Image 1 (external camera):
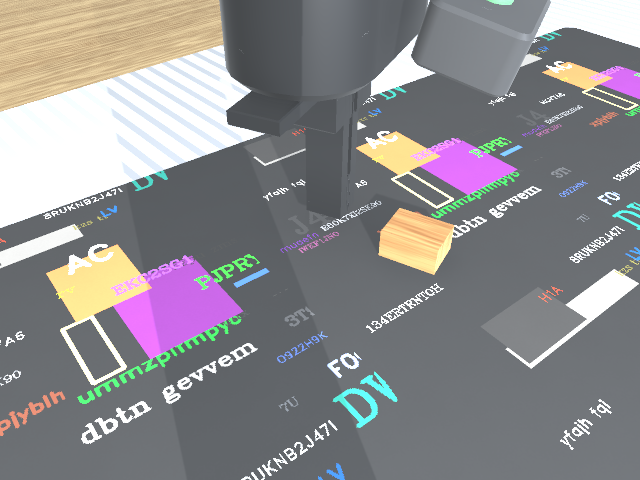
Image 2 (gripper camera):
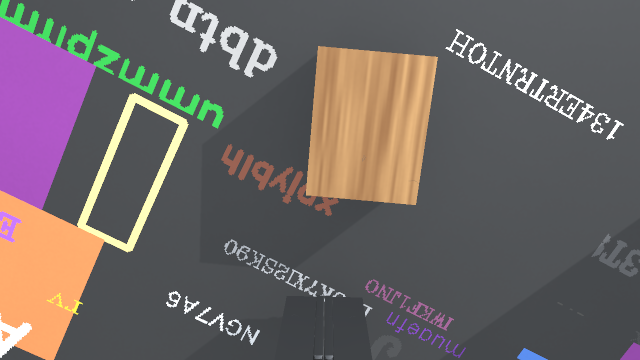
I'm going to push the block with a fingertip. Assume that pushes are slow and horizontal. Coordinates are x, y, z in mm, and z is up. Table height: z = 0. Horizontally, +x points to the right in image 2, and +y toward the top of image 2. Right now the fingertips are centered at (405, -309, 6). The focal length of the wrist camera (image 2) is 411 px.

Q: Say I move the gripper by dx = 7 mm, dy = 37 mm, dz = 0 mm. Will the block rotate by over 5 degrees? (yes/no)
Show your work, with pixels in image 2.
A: The push goes from (323, 330) to (356, 167).
In image 2, it goes mostly up.
The center of mass is at (365, 125).
The push's line passes through the center of mass.
Pushing up, through the center of mass, slides it with almost no turn.
Answer: no
